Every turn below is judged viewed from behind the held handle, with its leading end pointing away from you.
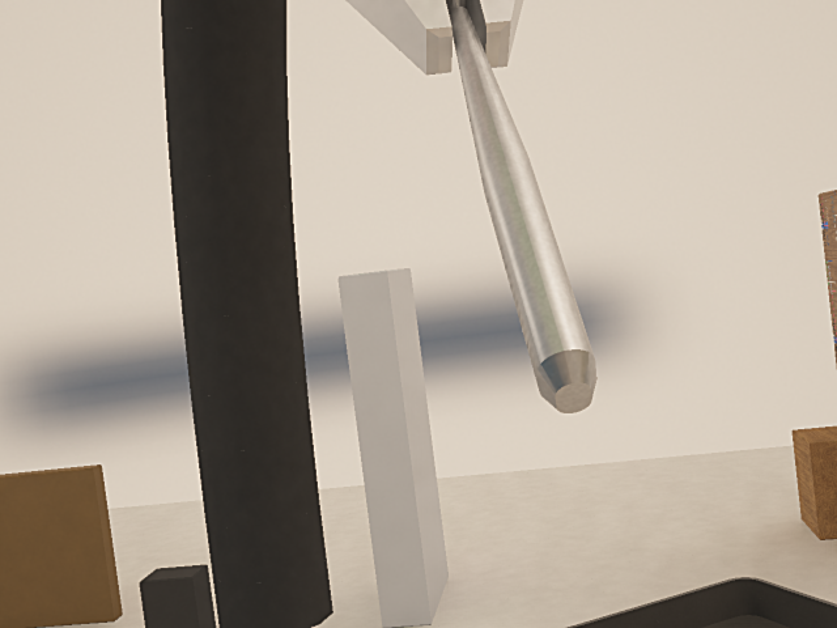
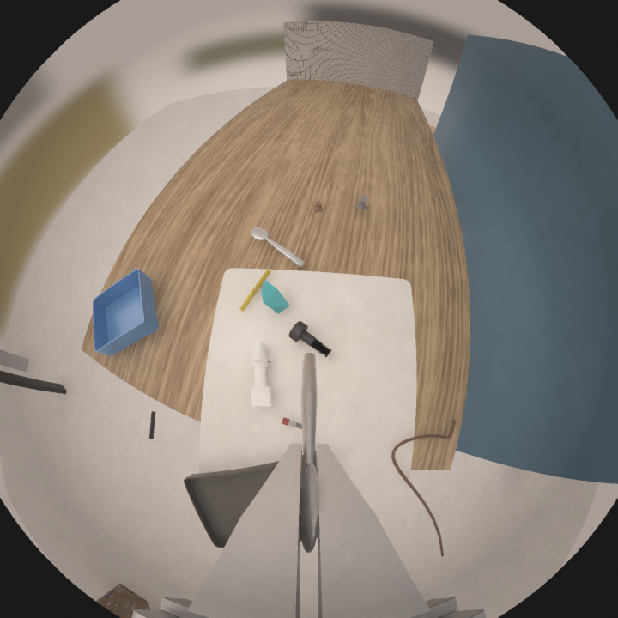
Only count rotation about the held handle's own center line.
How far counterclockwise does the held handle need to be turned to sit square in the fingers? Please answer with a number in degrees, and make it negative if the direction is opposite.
10.4
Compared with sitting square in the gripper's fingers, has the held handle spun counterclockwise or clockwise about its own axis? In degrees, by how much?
clockwise, 10.4°
